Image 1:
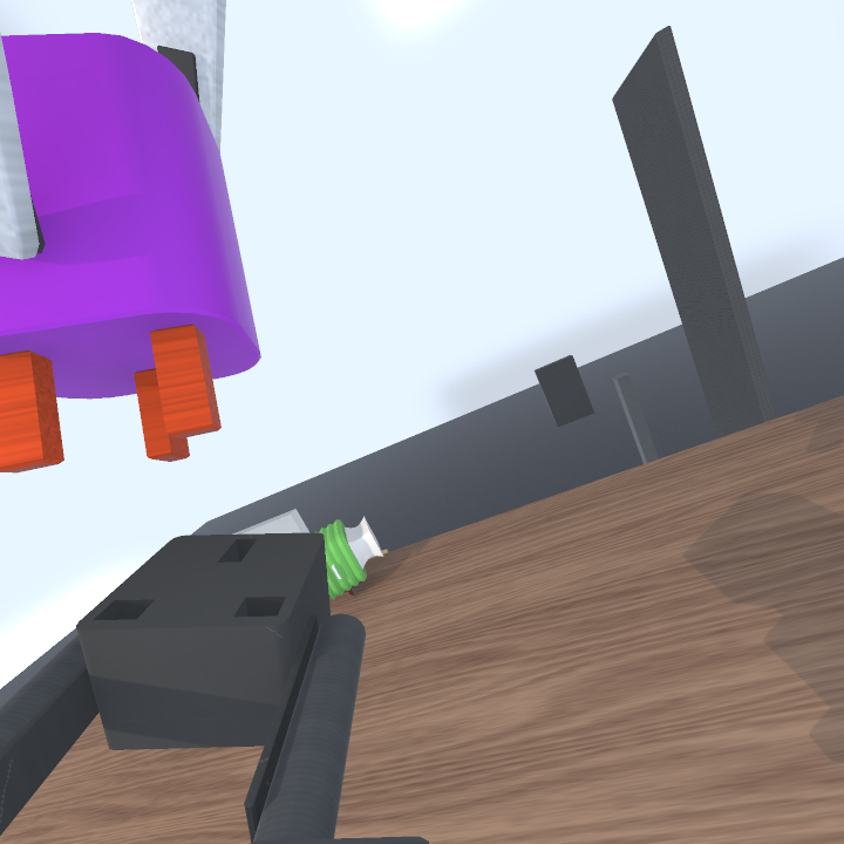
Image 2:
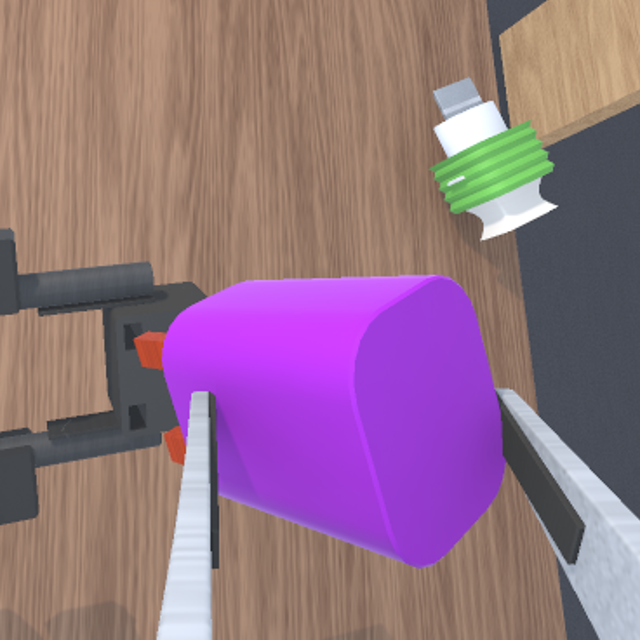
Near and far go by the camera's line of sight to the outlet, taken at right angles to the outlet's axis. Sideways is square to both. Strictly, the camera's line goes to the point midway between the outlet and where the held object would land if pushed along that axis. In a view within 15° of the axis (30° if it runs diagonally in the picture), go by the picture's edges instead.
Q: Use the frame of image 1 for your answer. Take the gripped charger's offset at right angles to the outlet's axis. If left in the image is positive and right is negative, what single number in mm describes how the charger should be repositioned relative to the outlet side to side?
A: -7.5 mm
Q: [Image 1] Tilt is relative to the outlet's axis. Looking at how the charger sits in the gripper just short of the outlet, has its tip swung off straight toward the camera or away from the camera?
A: Its tip has swung 25° toward the camera.
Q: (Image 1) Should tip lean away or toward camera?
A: away
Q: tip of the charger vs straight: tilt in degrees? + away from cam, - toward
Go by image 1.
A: -25°
